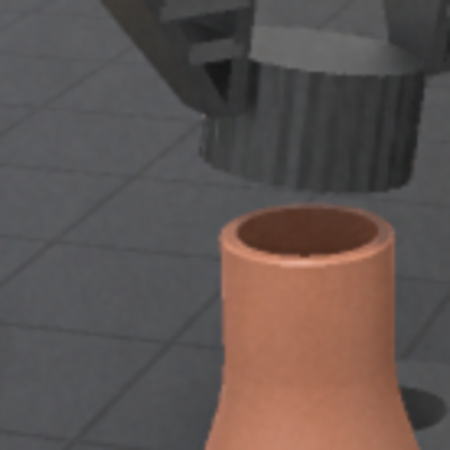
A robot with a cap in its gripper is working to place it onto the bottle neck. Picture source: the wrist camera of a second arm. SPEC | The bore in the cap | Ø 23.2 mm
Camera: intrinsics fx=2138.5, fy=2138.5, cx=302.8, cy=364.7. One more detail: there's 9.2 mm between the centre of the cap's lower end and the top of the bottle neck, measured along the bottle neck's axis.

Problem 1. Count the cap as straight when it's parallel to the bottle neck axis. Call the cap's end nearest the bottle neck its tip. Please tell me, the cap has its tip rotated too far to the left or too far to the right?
Too far to the left.
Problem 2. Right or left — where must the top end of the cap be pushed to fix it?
It must be pushed to the left.
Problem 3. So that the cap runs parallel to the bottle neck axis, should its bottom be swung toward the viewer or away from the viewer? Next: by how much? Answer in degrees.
Away, 4°
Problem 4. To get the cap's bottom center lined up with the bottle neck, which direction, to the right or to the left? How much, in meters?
0.0000 m
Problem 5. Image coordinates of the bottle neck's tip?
(307, 231)
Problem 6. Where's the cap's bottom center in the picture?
(305, 164)
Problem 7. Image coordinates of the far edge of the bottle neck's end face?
(306, 203)
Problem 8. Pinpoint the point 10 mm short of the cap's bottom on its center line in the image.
(314, 87)
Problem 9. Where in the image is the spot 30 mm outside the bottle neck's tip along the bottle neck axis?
(303, 4)
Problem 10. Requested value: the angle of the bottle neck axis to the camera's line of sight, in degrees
70°
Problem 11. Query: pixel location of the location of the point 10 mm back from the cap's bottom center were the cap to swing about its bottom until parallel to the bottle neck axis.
(304, 88)
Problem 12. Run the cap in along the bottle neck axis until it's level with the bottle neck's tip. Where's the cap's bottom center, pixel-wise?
(306, 231)
